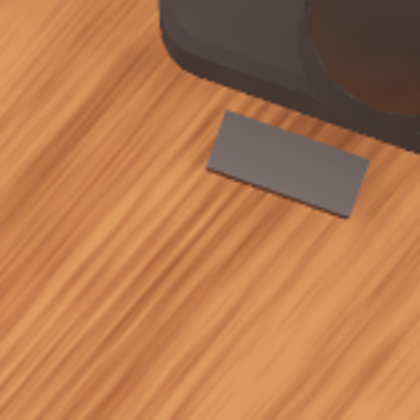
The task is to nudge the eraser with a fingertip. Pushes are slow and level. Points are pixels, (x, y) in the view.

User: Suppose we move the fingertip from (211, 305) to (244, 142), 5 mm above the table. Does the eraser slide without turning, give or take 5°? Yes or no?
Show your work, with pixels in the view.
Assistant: In the view, it goes mostly up.
The center of mass is at (287, 165).
The push's line passes left of the center of mass.
Pushing up, left of the center of mass, turns it clockwise.
Answer: No
